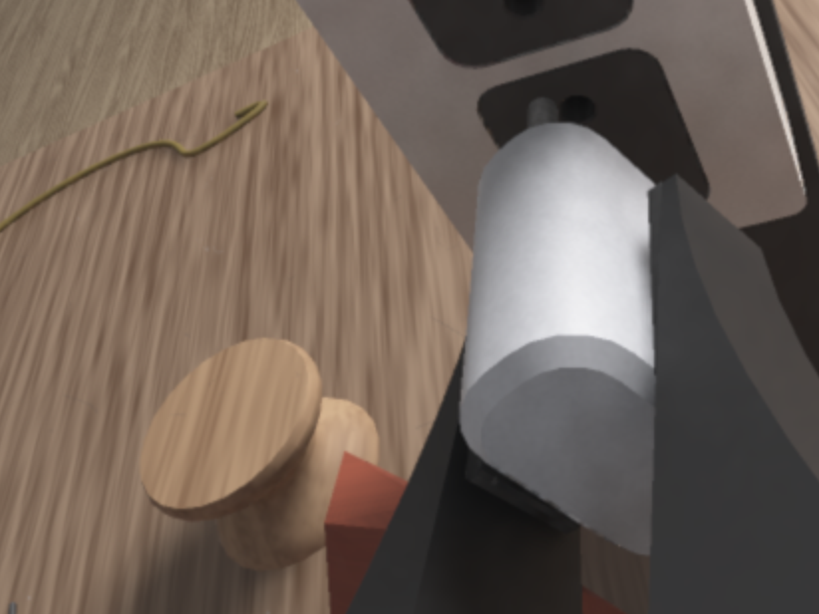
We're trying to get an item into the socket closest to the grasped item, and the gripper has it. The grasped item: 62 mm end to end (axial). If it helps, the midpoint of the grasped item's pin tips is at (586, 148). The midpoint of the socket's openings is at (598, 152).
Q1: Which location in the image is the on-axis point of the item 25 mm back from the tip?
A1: (596, 243)

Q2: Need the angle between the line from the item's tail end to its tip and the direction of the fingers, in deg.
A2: 11

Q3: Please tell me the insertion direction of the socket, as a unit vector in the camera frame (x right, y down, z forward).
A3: [-0.02, -0.69, 0.72]

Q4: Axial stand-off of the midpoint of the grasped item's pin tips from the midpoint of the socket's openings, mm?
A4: 5 mm

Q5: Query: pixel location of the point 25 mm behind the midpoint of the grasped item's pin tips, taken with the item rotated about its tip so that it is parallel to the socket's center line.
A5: (586, 276)

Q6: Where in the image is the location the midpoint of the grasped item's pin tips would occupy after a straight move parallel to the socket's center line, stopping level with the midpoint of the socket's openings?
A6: (586, 127)

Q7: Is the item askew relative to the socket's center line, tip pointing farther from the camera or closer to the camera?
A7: Farther

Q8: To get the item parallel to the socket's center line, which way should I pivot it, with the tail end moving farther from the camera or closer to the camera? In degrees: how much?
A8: 13 degrees farther

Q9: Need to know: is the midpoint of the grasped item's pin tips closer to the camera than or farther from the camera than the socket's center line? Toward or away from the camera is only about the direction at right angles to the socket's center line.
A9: Closer

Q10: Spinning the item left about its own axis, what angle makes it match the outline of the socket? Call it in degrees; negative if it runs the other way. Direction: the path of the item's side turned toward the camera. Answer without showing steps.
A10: -22

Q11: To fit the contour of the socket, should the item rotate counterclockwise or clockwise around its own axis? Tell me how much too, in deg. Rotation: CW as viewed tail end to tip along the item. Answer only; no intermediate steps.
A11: 22 degrees clockwise

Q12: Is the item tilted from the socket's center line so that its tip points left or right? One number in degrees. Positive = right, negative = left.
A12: -3

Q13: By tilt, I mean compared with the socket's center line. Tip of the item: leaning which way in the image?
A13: Left

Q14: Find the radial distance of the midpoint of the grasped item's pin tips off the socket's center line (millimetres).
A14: 6

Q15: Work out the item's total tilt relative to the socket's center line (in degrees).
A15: 14
